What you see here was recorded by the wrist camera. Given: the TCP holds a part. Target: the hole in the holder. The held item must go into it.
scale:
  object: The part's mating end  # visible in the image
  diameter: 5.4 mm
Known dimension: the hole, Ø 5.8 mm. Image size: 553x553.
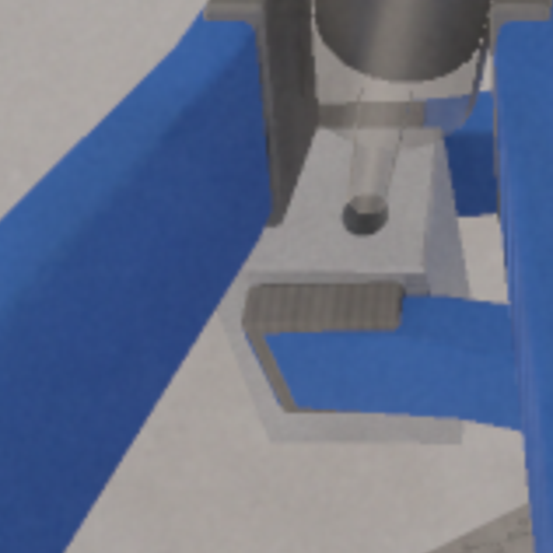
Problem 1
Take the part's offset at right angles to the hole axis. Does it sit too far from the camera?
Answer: No.
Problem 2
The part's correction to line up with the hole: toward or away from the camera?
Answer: Away
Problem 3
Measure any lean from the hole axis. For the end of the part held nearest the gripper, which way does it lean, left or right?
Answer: right
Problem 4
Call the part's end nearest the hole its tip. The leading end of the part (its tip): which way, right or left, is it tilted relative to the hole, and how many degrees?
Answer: Left, 15°
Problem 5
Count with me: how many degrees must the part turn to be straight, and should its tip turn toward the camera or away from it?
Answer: 2 degrees, away from the camera.
